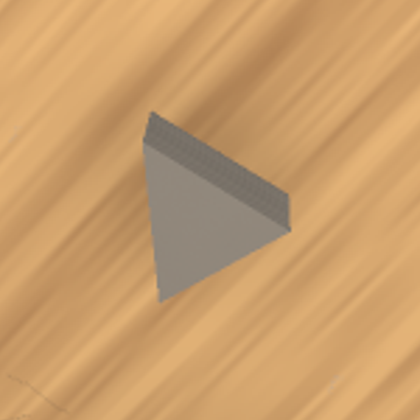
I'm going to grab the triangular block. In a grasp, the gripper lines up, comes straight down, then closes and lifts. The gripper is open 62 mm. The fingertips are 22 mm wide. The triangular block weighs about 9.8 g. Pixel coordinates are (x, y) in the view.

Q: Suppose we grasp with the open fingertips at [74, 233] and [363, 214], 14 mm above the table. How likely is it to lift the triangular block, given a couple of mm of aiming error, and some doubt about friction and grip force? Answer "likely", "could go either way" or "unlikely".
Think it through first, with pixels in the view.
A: Way in: clear.
The fingers overlap it by 7 mm from their tips.
Width at the pads: 28 mm
Once gripped, the pads press on it head-on.
Weight: about 9.8 g
Center of mass: [199, 207], 3 mm horizontally from the middle of where it's gripped
The pads can hold that.
Answer: likely
